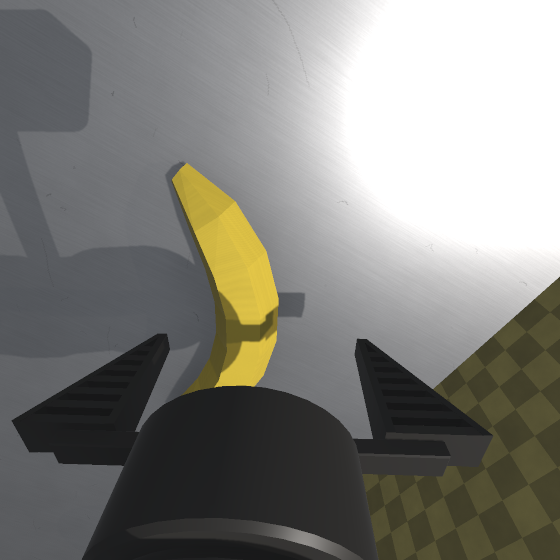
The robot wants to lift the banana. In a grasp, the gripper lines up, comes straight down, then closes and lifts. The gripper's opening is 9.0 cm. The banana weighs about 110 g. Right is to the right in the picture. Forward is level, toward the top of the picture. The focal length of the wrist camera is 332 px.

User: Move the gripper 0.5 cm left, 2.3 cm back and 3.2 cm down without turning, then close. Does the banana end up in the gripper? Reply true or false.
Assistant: true

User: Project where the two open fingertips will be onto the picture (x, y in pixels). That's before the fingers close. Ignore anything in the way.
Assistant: (183, 337) and (333, 341)

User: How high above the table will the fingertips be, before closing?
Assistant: 1.3 cm

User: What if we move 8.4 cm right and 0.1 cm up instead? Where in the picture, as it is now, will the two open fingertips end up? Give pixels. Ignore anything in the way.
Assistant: (344, 346) and (536, 351)

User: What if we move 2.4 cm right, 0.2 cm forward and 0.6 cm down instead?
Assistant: (219, 331) and (403, 336)

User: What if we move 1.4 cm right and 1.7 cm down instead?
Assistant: (205, 320) and (376, 325)

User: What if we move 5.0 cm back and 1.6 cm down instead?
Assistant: (190, 390) and (341, 394)
